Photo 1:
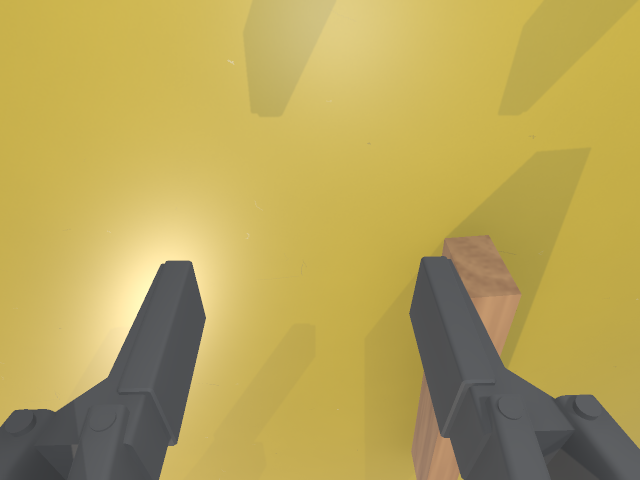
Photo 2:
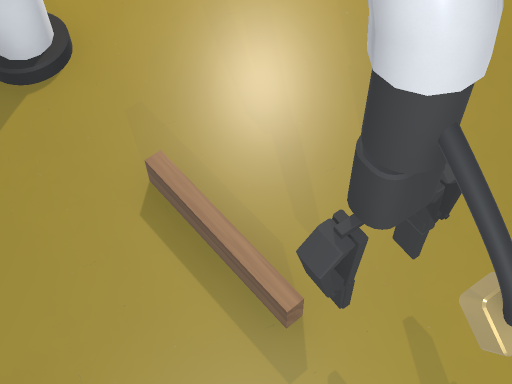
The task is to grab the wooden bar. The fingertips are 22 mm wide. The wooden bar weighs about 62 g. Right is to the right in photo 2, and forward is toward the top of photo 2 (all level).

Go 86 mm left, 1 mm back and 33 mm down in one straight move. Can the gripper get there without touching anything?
No
